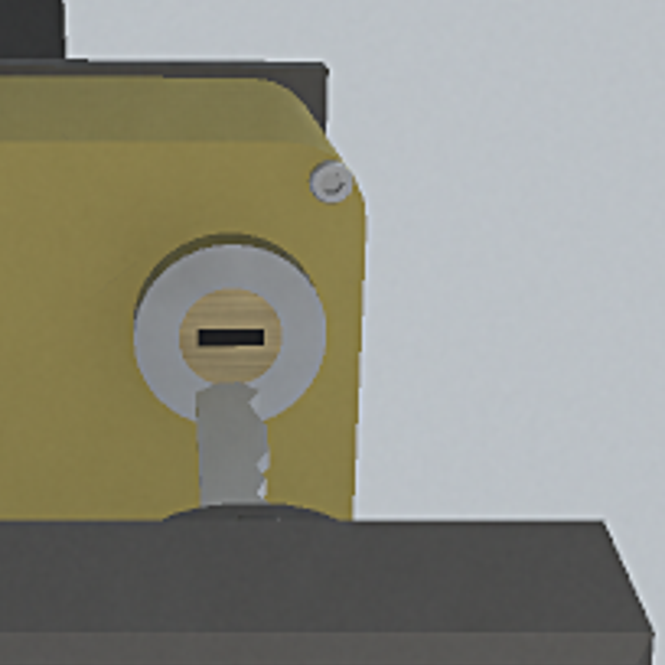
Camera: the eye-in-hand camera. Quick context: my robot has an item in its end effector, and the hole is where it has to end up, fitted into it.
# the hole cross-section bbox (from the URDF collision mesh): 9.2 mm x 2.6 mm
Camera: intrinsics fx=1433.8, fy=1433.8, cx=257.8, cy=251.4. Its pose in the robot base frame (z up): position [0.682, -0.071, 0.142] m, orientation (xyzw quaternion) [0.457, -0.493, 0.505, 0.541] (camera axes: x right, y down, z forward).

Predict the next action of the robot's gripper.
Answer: Swing the item's rear end 2 deg right, pivoting on its tip. Shift the item 1.6 mm right and 1.6 mm to the far side. Then slide it straight in.

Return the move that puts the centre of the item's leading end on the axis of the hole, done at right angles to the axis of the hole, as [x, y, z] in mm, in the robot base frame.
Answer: [-1.2, -0.3, 1.9]

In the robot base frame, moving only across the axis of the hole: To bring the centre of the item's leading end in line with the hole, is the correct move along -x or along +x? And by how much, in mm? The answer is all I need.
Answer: -x, 1.2 mm

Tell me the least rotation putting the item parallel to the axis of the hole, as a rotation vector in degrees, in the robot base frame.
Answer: [2, 0, -1]
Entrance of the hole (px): [230, 337]
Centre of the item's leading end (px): [229, 389]
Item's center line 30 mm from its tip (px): [241, 501]
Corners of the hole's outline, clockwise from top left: [197, 329], [263, 328], [263, 345], [197, 346]
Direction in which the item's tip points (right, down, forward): [-0.06, -0.30, 0.95]
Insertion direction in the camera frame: [-0.09, -0.28, 0.96]
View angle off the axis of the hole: 20 deg
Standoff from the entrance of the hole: 22.9 mm
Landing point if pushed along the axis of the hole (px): [217, 329]
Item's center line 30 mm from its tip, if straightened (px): [250, 495]
